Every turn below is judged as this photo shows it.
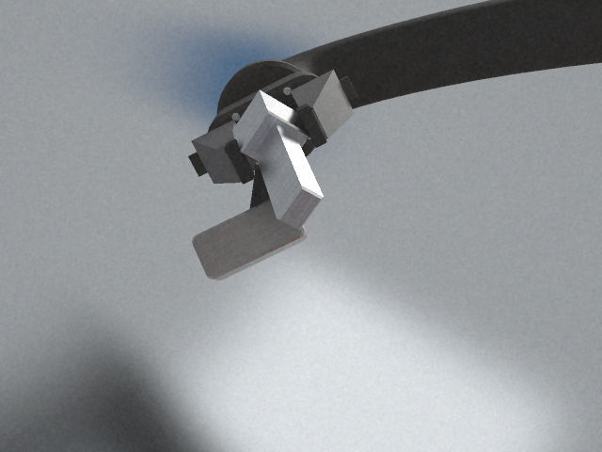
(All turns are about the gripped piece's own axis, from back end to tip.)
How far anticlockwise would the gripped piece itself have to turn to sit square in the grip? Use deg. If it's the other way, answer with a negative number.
-31
